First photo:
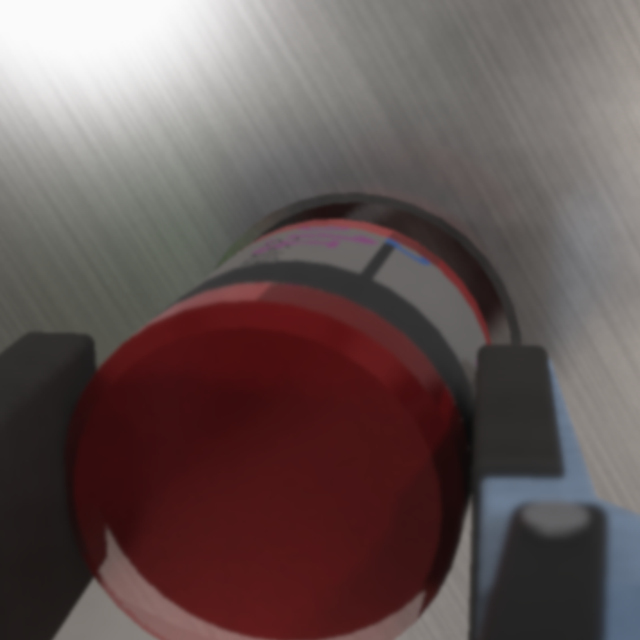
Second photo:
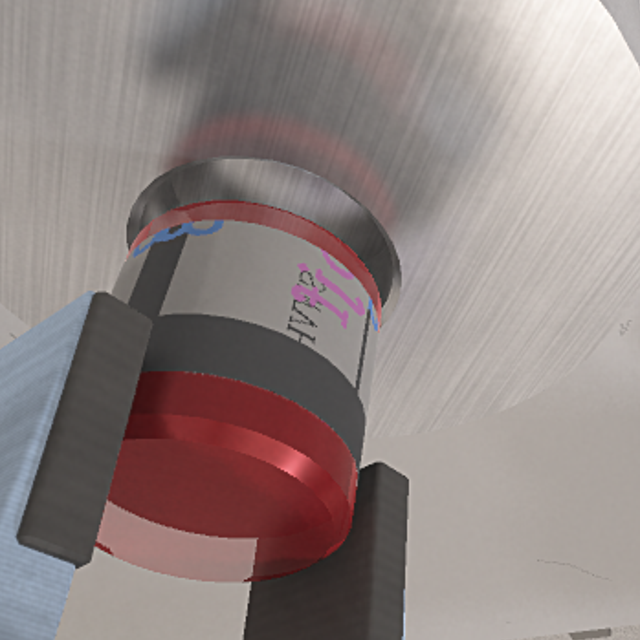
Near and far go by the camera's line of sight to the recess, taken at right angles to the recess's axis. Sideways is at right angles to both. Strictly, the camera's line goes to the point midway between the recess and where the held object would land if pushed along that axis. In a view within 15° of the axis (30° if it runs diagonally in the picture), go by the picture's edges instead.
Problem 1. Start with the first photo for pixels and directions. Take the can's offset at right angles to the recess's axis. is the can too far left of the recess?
yes
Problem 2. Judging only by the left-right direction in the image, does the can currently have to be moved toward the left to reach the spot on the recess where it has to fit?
No
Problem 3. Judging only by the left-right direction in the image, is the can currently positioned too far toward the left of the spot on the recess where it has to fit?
Yes
